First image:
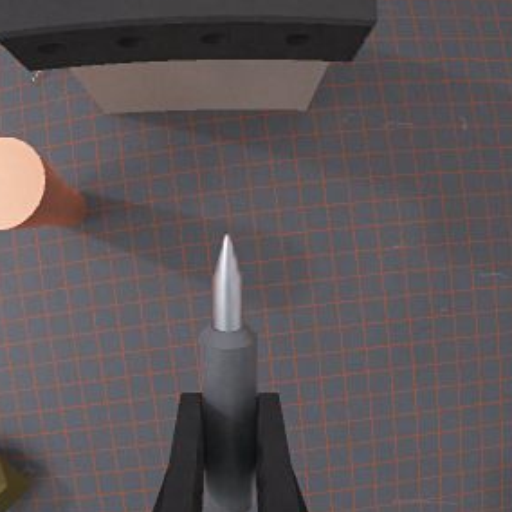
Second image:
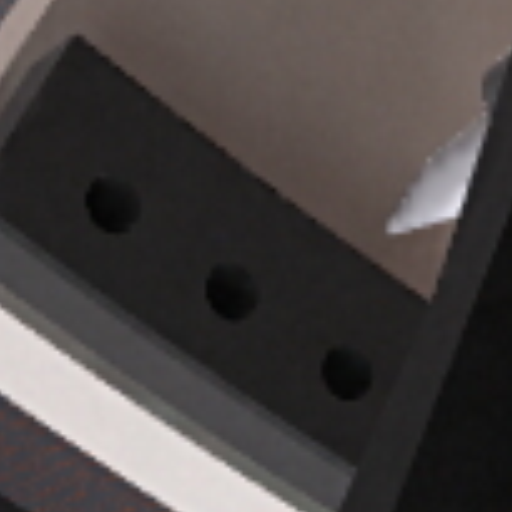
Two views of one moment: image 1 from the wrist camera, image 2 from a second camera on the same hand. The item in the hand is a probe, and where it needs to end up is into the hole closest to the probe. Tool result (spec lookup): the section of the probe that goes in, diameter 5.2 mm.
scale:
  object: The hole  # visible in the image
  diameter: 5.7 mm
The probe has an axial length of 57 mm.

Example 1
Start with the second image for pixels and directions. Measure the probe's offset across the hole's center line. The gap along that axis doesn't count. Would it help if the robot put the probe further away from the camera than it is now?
Yes

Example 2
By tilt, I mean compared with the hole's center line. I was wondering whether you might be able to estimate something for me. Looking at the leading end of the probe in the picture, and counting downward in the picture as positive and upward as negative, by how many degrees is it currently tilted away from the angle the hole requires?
+13°

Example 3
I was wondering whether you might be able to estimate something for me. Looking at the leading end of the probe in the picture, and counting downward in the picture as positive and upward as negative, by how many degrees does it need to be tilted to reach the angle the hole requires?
-13°

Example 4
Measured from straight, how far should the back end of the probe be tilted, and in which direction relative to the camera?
16°, toward the camera

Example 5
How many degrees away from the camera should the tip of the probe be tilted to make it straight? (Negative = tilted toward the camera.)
16°

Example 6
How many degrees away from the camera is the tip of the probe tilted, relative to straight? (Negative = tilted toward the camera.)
-16°
